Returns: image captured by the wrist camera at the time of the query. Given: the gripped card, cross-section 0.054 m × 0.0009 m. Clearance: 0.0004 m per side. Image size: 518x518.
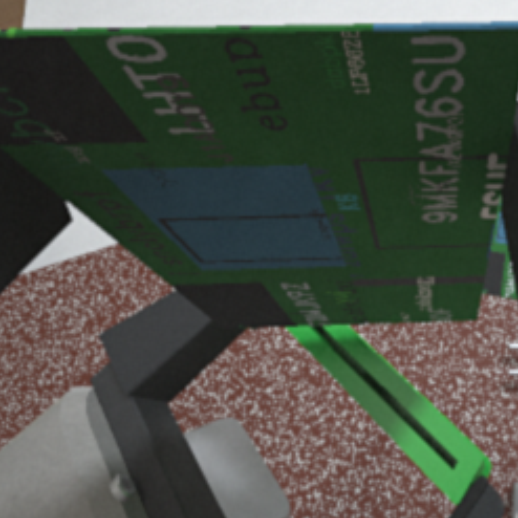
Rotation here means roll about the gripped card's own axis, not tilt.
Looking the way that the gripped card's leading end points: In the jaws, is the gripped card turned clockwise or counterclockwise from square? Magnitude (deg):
0°
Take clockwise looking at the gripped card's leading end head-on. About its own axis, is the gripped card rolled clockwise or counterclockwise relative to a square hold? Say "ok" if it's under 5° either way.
ok
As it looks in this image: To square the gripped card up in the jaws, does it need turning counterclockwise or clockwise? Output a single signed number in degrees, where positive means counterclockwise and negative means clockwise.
0
